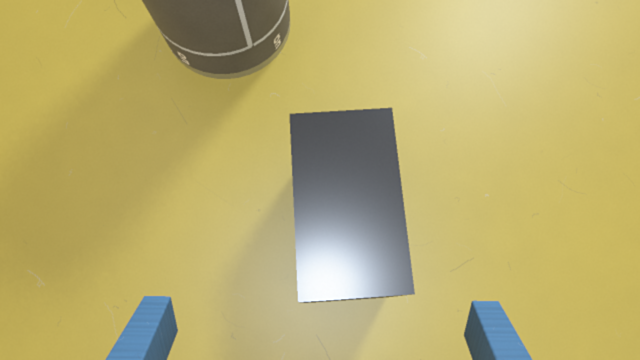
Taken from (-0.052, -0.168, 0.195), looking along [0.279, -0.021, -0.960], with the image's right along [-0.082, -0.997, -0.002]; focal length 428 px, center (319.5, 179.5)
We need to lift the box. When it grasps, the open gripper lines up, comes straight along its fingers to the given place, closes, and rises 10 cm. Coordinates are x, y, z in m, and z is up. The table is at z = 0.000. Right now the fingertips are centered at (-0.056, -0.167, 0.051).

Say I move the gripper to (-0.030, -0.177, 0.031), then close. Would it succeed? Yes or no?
Yes

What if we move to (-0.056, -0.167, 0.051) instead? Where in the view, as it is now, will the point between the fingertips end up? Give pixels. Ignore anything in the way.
(321, 319)

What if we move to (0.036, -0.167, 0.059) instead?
(299, 51)

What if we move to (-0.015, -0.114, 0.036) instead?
(171, 215)
